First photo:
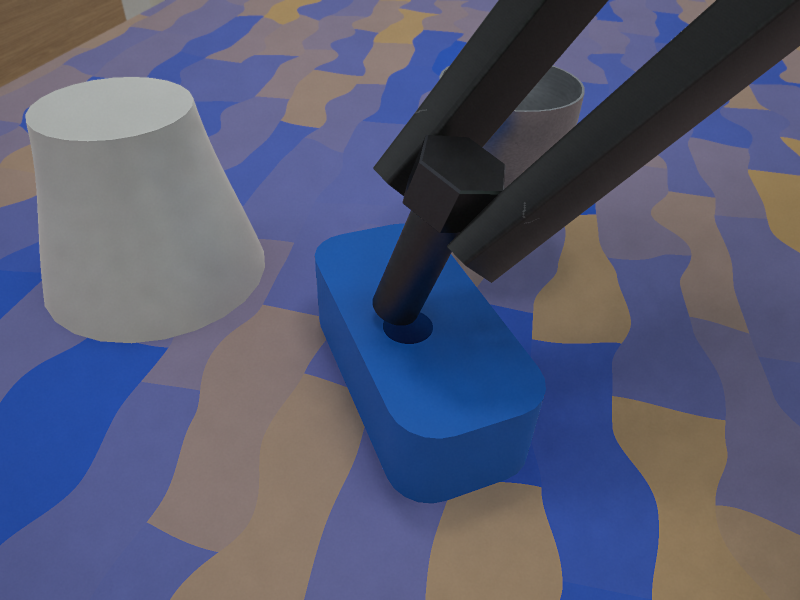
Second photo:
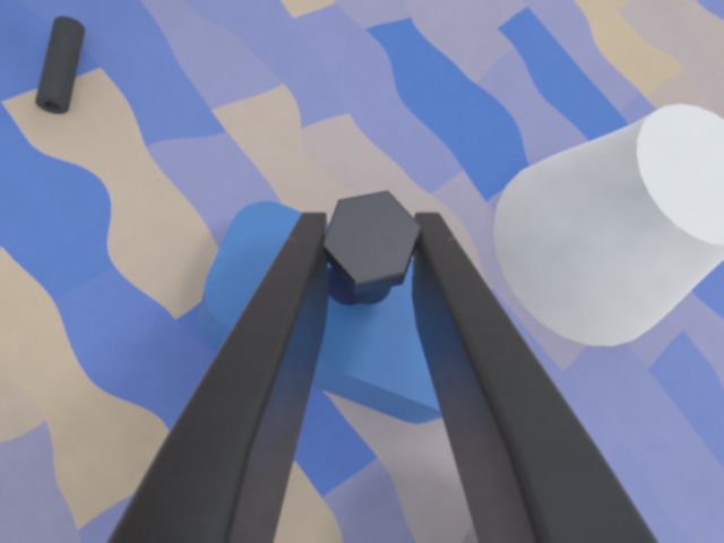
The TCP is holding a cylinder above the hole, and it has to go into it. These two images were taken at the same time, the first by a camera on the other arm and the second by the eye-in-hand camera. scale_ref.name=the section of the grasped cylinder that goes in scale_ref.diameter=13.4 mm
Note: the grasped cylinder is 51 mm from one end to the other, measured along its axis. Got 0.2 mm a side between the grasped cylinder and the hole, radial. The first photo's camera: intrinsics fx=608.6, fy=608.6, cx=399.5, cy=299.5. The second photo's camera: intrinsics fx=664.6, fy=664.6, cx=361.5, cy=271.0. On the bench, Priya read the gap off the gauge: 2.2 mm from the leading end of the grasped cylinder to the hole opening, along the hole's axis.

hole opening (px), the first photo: [407, 326]
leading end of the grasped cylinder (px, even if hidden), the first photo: [394, 308]
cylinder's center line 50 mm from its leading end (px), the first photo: [463, 165]
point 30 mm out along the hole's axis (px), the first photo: [413, 235]
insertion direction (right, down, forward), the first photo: [-0.03, 0.76, 0.65]
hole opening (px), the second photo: [347, 282]
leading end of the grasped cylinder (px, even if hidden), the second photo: [369, 282]
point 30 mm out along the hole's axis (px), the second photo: [377, 245]
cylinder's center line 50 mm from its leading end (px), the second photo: [371, 236]
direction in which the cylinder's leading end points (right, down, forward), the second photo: [0.00, 0.22, 0.98]
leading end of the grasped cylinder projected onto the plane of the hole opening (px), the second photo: [367, 285]
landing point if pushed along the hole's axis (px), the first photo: [394, 314]

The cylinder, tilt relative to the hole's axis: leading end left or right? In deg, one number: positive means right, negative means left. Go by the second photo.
16

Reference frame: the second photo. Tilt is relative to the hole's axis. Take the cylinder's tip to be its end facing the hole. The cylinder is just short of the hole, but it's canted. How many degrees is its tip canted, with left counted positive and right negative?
-16°

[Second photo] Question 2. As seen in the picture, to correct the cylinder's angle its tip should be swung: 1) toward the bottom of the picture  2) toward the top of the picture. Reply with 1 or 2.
1

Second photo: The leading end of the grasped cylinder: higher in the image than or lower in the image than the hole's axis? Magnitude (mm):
lower, 0.1 mm

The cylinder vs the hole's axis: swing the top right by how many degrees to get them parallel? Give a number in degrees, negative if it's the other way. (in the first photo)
-16

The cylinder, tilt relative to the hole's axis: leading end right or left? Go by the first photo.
left

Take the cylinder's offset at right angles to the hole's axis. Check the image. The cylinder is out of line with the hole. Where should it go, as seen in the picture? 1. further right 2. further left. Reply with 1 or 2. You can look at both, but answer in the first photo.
1

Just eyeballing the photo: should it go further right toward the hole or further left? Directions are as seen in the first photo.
It should go further right.

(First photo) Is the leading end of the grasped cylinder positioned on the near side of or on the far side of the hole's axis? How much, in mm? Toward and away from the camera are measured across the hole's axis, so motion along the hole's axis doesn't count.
far side, 4.6 mm

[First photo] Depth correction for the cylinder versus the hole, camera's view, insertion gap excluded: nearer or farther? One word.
nearer

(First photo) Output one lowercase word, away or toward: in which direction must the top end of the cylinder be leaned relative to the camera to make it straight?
away

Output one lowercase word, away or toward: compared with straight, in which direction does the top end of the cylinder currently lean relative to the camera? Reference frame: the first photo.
toward
